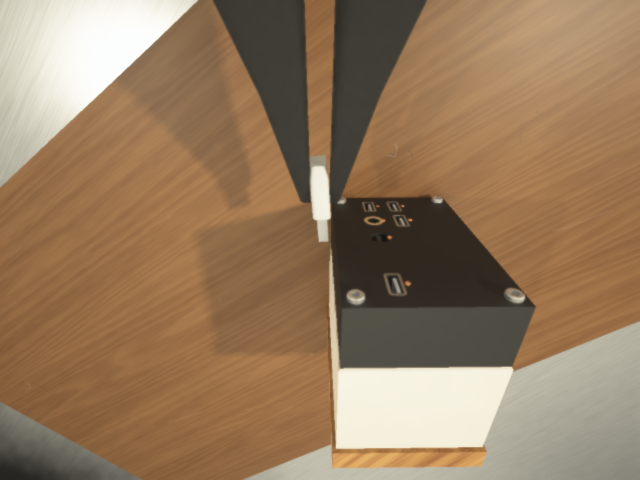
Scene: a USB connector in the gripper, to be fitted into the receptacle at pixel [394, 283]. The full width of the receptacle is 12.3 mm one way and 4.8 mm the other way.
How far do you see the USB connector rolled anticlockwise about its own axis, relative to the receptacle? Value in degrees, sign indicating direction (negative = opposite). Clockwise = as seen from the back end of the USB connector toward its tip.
0

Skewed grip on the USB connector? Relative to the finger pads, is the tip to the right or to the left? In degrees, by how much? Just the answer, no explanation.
4 degrees right

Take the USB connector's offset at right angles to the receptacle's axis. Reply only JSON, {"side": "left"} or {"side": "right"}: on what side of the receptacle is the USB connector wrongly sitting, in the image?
{"side": "left"}

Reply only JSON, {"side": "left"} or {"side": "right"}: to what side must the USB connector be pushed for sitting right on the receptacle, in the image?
{"side": "right"}

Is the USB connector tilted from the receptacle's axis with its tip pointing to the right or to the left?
right

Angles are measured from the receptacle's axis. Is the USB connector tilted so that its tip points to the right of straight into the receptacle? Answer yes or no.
yes

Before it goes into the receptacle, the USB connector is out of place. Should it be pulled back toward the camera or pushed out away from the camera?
Pulled back
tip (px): (323, 235)
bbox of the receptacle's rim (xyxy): [386, 275, 404, 293]
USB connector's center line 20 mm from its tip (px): (320, 195)
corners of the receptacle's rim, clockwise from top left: (386, 275), (397, 275), (404, 293), (391, 293)
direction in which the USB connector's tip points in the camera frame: [0.07, 0.87, 0.49]
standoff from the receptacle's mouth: 7.3 mm
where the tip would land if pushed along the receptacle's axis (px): (323, 249)
